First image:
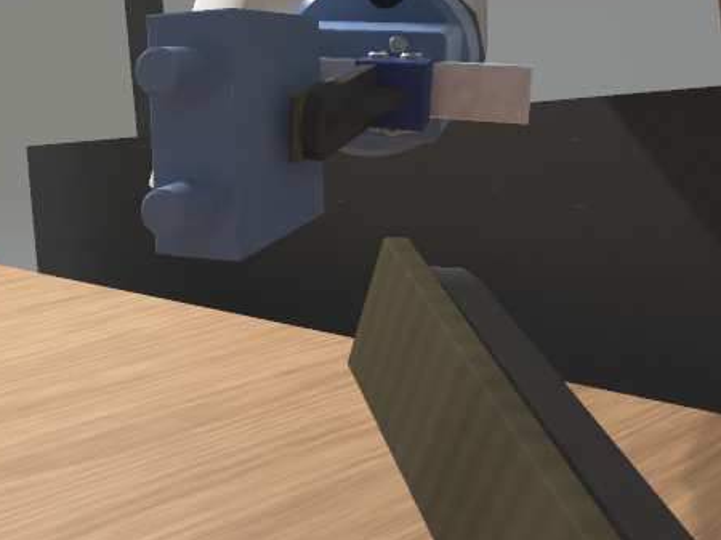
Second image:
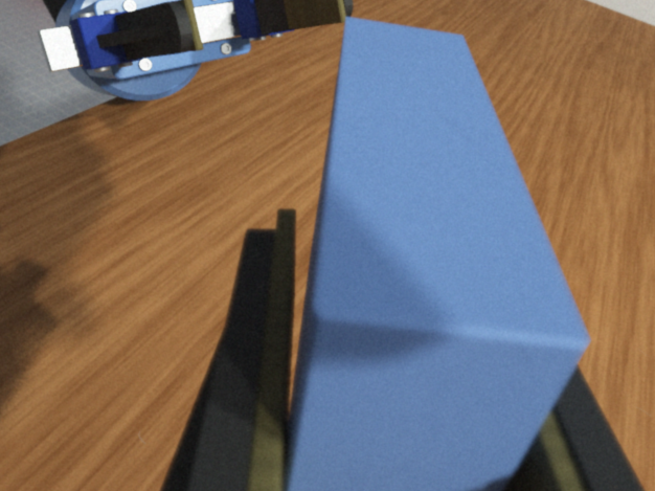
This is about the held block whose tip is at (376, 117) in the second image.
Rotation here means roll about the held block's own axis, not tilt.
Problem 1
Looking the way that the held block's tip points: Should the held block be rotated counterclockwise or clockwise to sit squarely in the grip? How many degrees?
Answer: counterclockwise, 5°

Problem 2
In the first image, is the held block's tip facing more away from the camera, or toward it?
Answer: toward
